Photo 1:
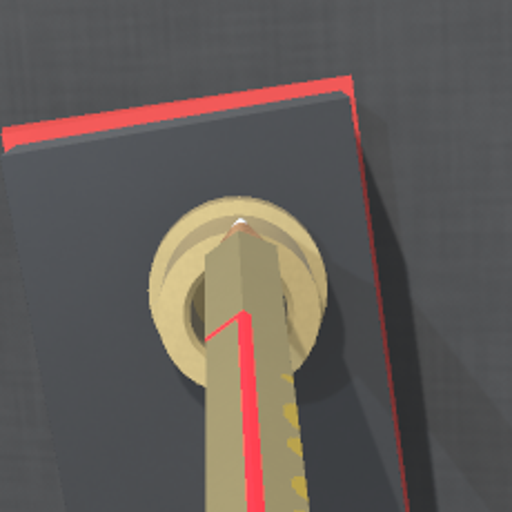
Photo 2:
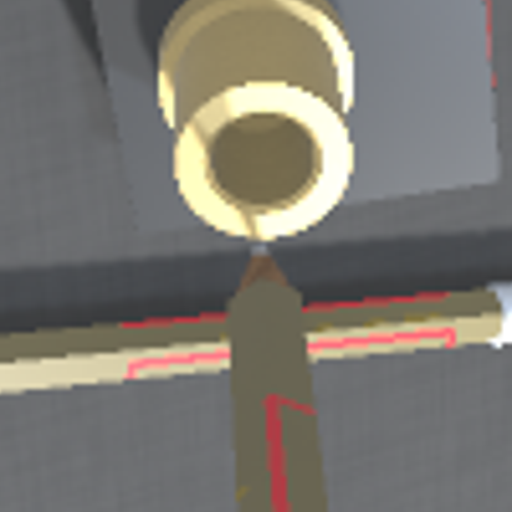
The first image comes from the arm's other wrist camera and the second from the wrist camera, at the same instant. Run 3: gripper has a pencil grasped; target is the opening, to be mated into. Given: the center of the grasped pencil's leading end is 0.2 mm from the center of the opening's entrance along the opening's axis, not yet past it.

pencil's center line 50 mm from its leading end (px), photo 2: [276, 426]
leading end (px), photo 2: [260, 247]
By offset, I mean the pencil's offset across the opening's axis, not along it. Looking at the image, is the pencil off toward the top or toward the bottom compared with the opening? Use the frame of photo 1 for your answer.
It's off toward the top of the image.
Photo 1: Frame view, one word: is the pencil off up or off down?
up
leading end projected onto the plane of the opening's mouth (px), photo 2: [259, 246]
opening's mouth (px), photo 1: [238, 314]
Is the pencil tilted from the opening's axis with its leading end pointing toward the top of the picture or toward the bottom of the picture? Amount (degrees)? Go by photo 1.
up, 9°
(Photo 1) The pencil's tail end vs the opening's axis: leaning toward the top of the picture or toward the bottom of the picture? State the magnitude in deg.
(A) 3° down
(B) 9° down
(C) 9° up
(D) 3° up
B
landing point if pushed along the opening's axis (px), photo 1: [240, 222]
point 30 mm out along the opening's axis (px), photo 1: [240, 353]
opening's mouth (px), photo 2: [263, 162]
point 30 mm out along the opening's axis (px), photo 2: [274, 293]
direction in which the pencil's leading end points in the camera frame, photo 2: [0.02, -0.44, 0.90]
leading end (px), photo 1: [240, 222]
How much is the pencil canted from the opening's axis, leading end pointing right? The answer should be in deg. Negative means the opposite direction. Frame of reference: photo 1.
-1
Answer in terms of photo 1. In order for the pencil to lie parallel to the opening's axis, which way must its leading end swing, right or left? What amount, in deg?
right, 1°
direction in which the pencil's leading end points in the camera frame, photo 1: [0.01, -0.45, 0.89]
